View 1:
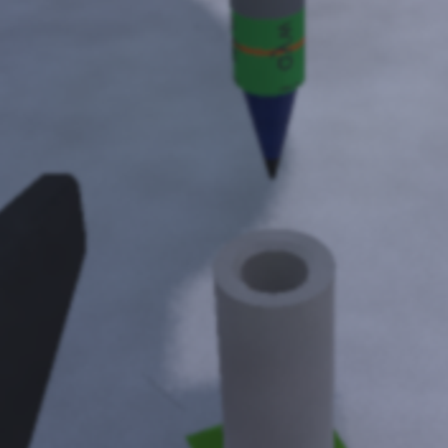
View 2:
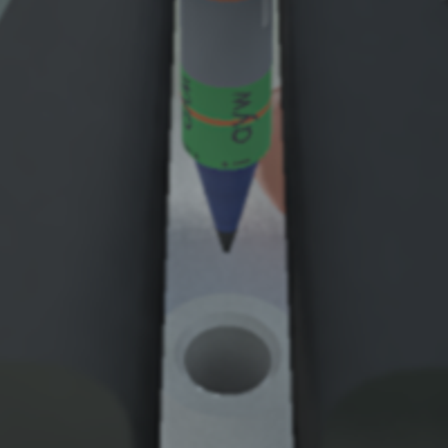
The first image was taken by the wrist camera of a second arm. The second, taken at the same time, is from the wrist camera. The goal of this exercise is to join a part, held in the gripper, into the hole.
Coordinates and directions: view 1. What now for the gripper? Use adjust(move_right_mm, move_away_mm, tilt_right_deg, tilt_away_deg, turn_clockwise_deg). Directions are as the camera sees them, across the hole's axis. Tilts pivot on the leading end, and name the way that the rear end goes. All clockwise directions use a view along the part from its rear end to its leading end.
adjust(-0.1, 0.1, 0, 0, 0)
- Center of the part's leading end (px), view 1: [272, 177]
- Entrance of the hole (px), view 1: [274, 265]
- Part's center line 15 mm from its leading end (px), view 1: [269, 67]
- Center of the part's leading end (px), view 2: [226, 250]
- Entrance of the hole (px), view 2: [227, 352]
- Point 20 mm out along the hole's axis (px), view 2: [227, 200]
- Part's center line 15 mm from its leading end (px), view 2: [226, 127]
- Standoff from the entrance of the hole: 14 mm
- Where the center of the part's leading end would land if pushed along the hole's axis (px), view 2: [226, 352]
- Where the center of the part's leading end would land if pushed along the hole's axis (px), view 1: [274, 266]
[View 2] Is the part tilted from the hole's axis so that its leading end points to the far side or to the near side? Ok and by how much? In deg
0°
